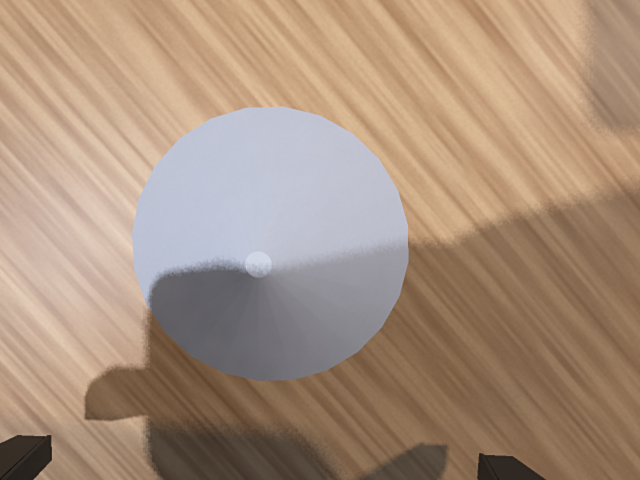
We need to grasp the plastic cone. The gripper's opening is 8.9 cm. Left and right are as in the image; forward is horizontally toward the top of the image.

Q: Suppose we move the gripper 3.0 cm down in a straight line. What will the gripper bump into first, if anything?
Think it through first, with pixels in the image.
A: Path of the gripper's tip: (264, 456) to (276, 400)
Height above the table: 1.6 cm to -1.4 cm
After 1.7 cm, a finger hits the table at (461, 420).
Answer: The table
